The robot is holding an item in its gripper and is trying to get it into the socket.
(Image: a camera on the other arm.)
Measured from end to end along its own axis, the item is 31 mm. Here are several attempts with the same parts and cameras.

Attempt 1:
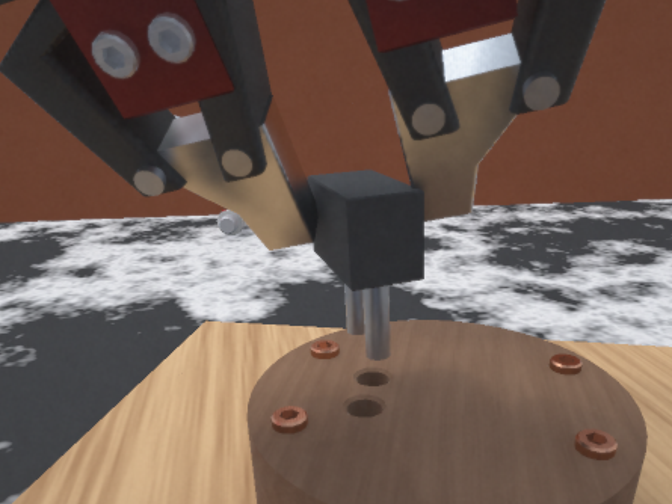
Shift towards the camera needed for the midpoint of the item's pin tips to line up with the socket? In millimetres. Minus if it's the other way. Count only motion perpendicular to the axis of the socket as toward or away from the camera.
0.0
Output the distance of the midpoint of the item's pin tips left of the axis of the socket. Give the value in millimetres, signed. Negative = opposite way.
0.1
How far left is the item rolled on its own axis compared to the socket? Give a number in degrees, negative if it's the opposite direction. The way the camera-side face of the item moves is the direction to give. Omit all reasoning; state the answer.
-28
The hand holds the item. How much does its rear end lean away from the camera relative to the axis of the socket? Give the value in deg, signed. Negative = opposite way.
-1
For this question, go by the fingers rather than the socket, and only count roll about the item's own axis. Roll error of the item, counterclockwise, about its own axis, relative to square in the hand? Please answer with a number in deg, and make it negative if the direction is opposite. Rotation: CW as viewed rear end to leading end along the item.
28
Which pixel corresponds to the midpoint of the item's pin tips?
(367, 341)
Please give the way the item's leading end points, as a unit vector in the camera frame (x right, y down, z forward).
[0.04, 0.90, 0.44]

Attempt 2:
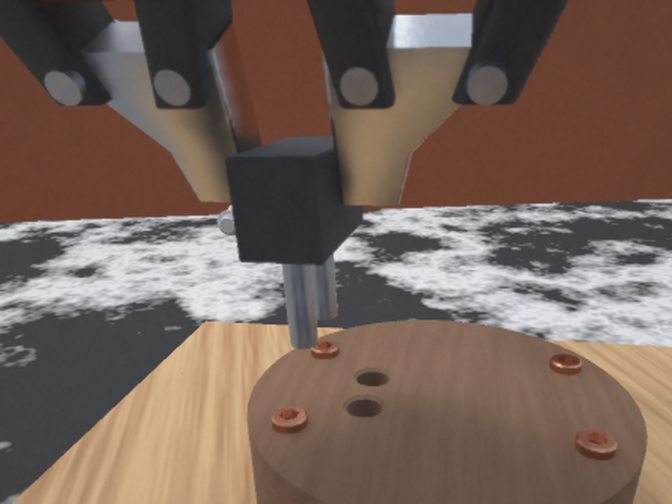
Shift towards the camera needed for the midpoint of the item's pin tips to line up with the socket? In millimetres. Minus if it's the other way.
-8.5
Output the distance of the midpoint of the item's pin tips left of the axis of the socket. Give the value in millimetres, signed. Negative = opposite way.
9.9
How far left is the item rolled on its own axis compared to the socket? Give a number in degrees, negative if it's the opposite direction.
4
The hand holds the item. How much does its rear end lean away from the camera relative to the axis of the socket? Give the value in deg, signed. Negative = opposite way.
-1
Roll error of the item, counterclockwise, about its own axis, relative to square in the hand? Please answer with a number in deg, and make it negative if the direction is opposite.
-4
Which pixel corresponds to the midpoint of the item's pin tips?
(315, 328)
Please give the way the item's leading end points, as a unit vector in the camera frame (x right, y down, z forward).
[0.04, 0.90, 0.44]

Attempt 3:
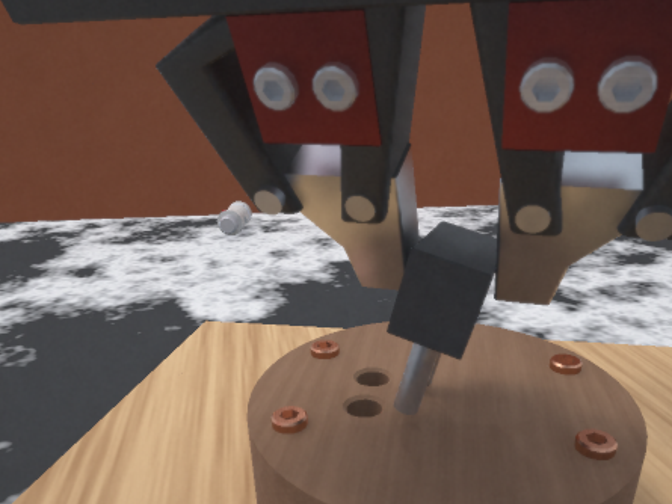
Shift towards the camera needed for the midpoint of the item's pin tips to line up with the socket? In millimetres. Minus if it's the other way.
-5.3
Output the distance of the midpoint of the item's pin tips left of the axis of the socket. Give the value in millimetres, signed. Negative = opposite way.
-8.9
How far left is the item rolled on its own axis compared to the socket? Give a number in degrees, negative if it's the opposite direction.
10
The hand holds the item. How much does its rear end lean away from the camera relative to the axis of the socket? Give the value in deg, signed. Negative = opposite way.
-1
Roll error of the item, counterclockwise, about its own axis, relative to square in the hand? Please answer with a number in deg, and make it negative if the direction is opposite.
0
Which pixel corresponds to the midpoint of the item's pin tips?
(413, 393)
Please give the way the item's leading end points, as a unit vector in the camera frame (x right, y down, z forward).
[-0.24, 0.86, 0.44]

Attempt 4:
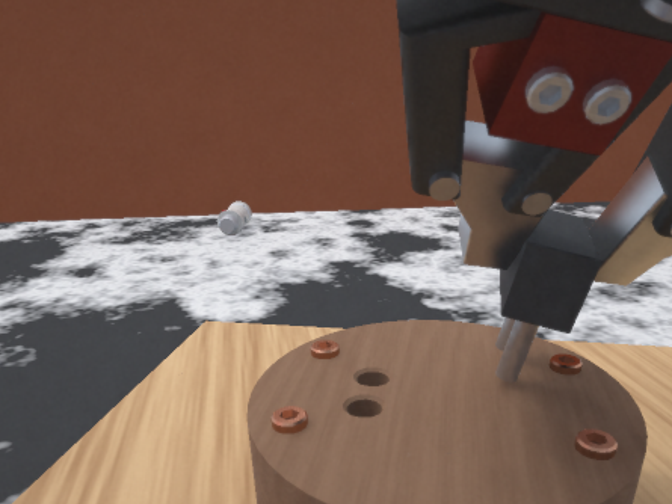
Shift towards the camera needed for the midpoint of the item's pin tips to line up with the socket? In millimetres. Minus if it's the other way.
12.9
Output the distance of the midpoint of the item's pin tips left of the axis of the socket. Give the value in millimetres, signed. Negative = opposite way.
-28.5
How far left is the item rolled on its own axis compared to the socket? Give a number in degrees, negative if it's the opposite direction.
2
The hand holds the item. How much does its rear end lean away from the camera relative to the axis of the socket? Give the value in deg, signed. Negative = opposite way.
-5
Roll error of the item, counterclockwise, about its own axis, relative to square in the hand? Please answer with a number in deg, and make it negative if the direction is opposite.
-18
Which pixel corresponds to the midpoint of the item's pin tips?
(505, 360)
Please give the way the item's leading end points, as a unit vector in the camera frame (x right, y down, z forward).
[-0.19, 0.83, 0.52]

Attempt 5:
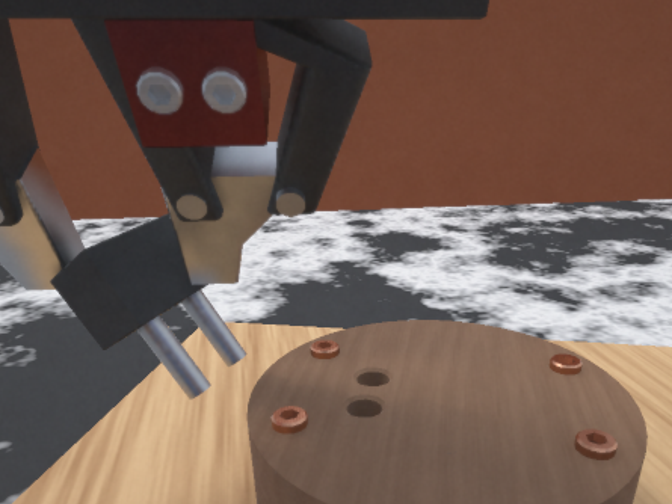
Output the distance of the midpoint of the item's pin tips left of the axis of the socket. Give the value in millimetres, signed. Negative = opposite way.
29.6
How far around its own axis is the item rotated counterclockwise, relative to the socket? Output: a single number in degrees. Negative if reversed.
-16
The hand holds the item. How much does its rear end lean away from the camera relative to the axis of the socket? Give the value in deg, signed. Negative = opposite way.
15
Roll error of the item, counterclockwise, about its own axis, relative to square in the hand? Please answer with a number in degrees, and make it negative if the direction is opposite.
-33
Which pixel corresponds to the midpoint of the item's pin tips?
(219, 375)
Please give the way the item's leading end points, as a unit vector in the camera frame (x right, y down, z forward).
[0.53, 0.82, 0.23]

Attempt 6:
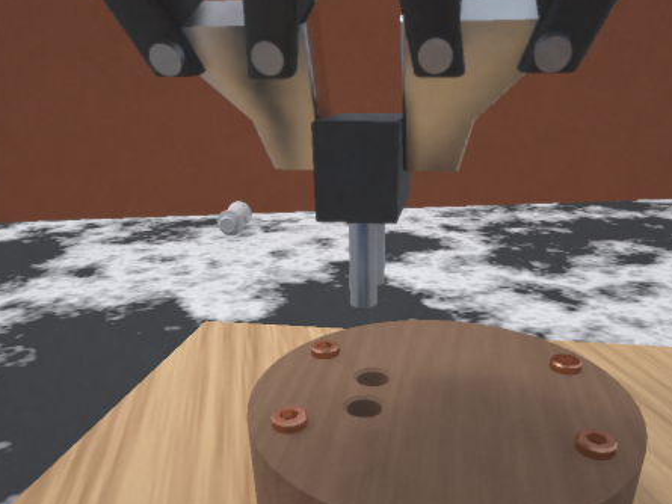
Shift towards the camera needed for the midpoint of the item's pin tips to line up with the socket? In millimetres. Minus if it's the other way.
0.0
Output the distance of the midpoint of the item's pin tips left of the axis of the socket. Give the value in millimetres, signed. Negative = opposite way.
0.0
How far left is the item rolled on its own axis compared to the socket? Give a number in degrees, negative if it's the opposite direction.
0
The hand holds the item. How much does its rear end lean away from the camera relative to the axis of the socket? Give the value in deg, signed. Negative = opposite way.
0
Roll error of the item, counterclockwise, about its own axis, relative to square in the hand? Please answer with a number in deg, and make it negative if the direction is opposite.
0
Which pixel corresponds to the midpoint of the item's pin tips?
(368, 291)
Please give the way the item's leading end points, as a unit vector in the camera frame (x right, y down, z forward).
[0.01, 0.90, 0.43]

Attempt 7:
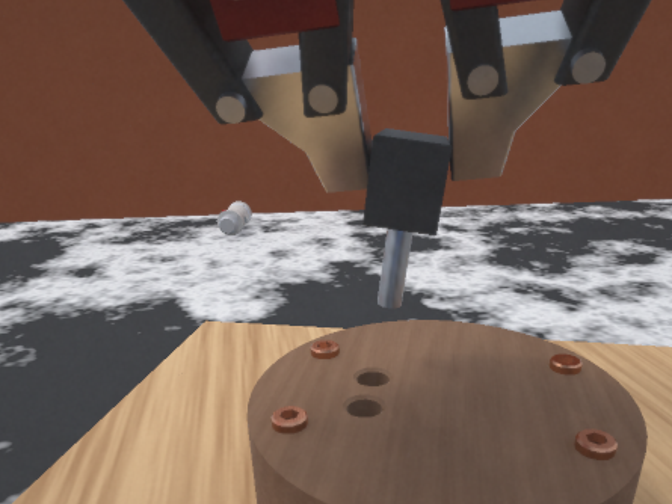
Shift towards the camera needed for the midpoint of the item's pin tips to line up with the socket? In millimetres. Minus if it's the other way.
8.2
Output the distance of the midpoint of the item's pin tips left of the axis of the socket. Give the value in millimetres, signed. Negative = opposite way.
-4.5
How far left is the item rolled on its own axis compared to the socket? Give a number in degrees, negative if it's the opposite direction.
-3
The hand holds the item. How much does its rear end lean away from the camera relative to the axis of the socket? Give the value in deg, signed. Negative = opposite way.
1
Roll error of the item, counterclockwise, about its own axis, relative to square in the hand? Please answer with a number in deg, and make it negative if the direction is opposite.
0
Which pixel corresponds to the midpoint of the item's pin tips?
(391, 294)
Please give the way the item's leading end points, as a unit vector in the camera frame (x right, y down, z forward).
[-0.12, 0.90, 0.41]

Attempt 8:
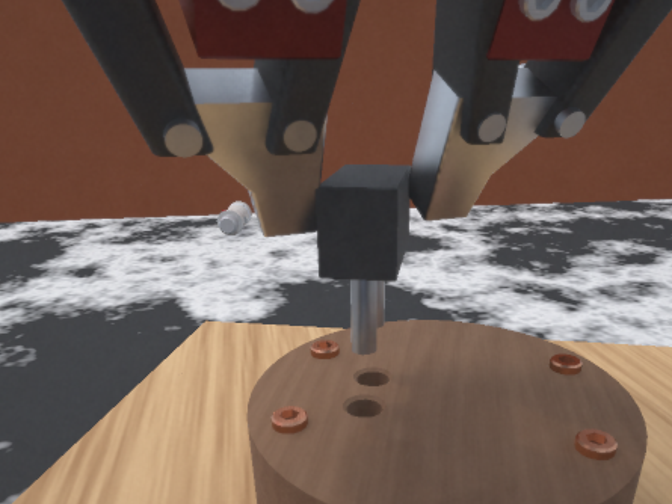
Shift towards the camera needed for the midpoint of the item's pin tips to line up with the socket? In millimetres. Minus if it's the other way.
0.3
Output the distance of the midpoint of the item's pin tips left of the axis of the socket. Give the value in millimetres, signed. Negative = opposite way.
-0.1
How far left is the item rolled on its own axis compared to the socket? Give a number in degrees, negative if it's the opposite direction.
0
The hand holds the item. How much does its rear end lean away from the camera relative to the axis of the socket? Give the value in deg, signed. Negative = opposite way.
-1
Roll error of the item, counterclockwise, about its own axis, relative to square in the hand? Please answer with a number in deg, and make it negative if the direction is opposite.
-30
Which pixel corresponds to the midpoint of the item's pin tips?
(368, 335)
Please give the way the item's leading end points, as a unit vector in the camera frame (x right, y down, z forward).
[0.01, 0.90, 0.43]
